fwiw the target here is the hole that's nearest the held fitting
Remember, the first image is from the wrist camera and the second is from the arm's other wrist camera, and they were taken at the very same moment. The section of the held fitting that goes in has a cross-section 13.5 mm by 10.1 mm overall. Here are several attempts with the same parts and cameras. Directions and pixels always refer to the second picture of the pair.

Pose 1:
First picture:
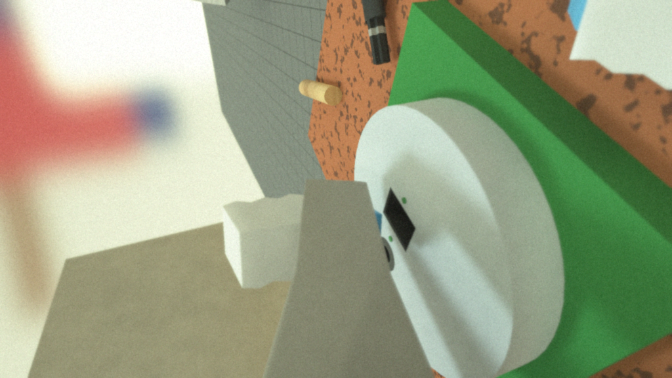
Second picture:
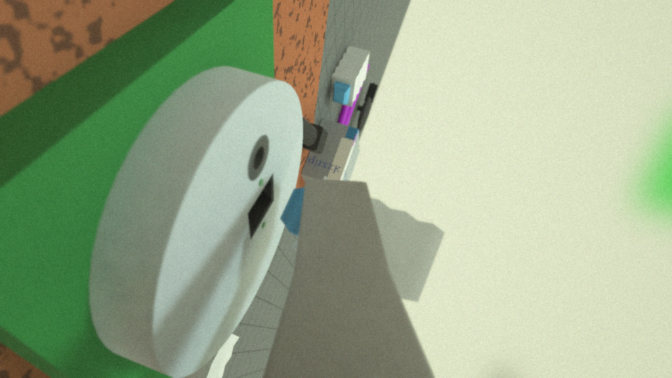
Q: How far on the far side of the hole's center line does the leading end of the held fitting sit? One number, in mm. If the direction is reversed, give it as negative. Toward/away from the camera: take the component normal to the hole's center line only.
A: 0.9

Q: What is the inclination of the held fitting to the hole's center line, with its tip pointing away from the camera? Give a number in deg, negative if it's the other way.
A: -7
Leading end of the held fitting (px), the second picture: [287, 205]
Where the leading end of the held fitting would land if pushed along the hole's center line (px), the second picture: [265, 197]
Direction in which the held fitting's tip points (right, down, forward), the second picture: [-0.91, -0.41, 0.03]
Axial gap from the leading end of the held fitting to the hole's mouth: 6.7 mm

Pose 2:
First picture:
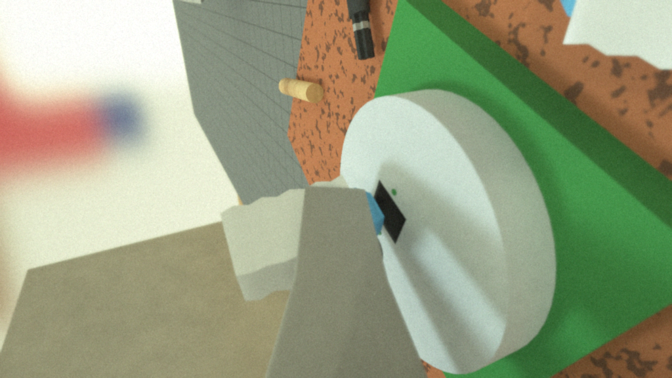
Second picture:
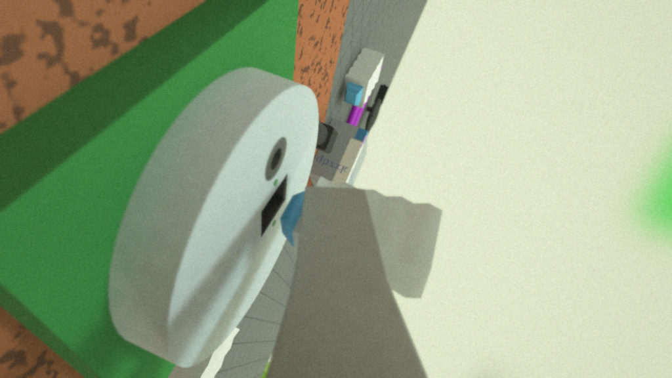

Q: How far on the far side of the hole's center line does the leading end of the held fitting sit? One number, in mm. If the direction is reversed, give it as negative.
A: 1.5

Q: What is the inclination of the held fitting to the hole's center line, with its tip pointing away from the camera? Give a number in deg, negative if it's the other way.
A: 5
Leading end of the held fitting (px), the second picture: [287, 213]
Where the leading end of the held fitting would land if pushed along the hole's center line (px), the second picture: [274, 208]
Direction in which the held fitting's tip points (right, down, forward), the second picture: [-0.95, -0.24, 0.21]
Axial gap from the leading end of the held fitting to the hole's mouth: 4.2 mm

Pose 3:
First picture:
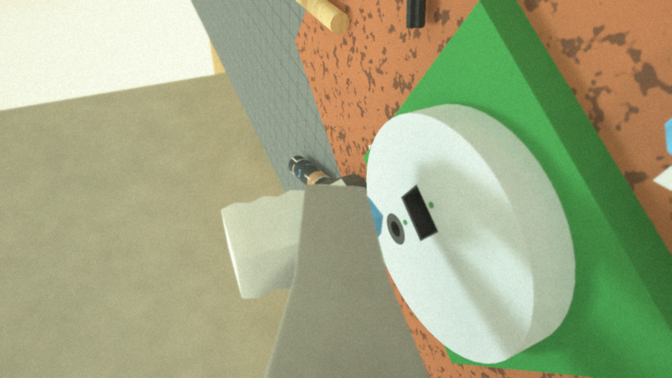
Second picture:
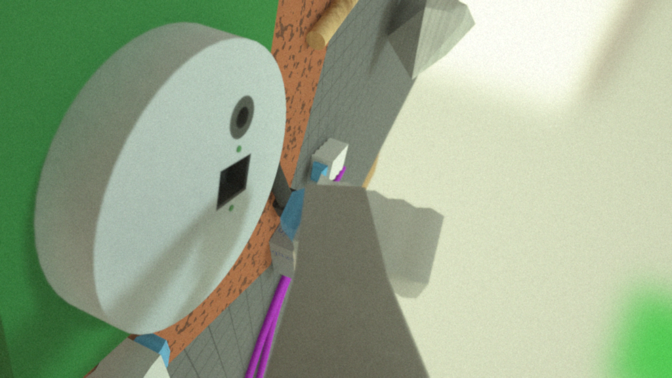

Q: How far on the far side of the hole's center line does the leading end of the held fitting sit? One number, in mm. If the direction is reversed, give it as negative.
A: 5.2

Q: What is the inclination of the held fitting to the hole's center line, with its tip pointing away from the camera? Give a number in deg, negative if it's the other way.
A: -2
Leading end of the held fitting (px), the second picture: [287, 210]
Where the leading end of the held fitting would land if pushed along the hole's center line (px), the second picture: [238, 191]
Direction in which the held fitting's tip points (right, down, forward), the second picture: [-0.94, -0.30, 0.15]
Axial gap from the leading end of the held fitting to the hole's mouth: 16.1 mm

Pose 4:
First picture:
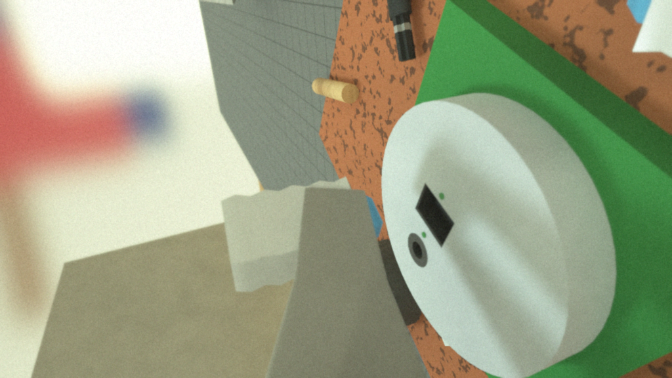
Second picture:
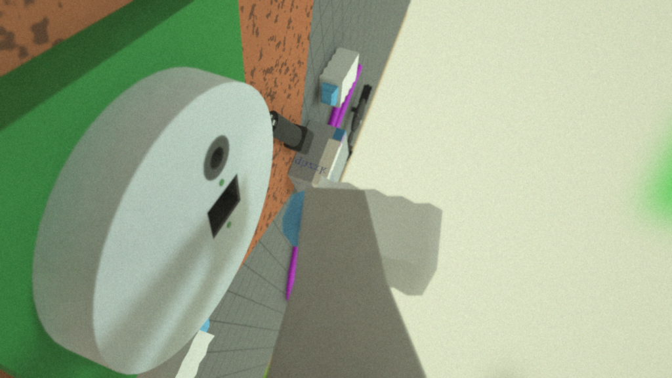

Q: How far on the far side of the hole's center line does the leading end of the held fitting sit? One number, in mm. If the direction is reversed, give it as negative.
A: 2.9

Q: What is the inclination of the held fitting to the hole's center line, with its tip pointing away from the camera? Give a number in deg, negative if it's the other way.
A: -3
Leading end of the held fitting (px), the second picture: [287, 213]
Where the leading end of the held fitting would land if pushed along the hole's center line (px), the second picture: [233, 194]
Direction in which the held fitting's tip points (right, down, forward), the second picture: [-0.96, -0.25, 0.10]
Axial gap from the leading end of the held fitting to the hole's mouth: 17.1 mm

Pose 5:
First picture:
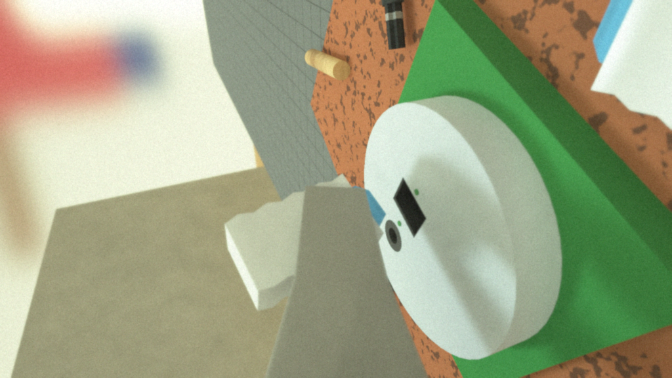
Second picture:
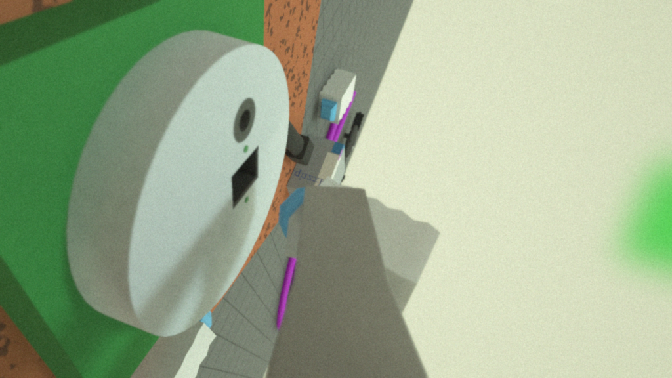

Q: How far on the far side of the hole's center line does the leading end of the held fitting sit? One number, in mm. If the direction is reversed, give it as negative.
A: 4.1

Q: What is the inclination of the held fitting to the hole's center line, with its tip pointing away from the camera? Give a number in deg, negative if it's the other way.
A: 6
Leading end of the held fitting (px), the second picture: [287, 205]
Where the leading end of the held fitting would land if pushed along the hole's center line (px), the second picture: [246, 191]
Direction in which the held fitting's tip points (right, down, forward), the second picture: [-0.87, -0.42, 0.26]
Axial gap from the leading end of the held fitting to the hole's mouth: 13.3 mm
